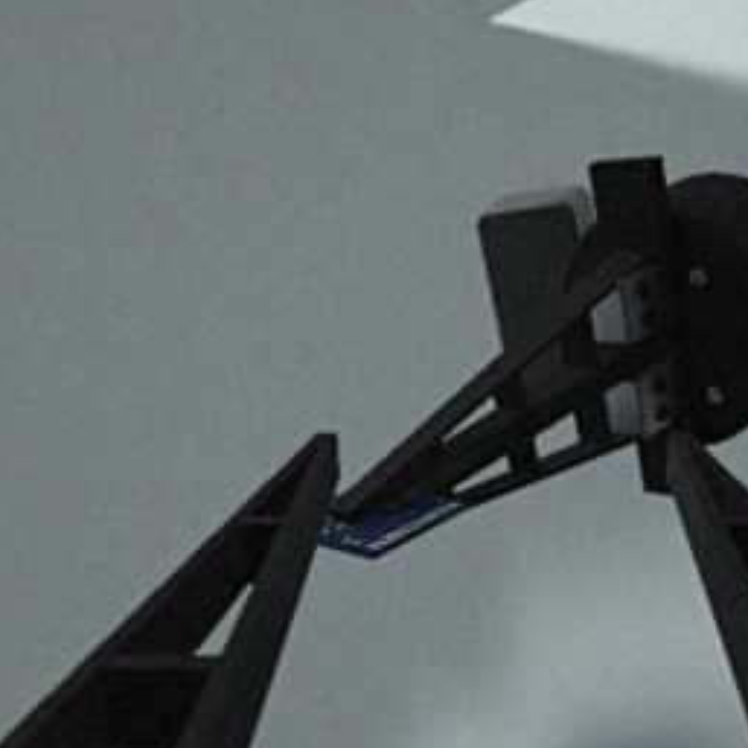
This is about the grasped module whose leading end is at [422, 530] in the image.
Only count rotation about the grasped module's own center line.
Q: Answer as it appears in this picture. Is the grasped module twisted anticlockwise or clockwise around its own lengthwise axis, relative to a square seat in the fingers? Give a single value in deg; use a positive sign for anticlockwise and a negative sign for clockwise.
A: -5.3
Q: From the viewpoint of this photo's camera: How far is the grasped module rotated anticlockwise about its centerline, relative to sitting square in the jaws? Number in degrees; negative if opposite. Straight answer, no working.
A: -5.3
